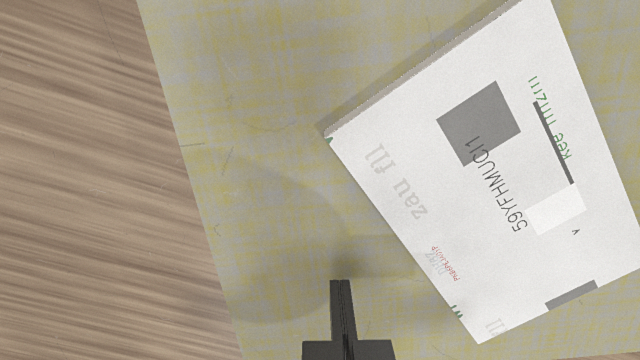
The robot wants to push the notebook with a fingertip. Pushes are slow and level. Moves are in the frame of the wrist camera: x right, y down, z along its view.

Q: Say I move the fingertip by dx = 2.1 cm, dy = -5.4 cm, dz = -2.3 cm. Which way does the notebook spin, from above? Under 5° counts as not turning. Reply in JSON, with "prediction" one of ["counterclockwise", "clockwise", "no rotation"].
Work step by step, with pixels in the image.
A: The push goes from [339, 292] to [395, 175].
In the image, it goes mostly up.
The center of mass is at [496, 199].
The push's line passes left of the center of mass.
Pushing up, left of the center of mass, turns it clockwise.
Answer: {"prediction": "clockwise"}
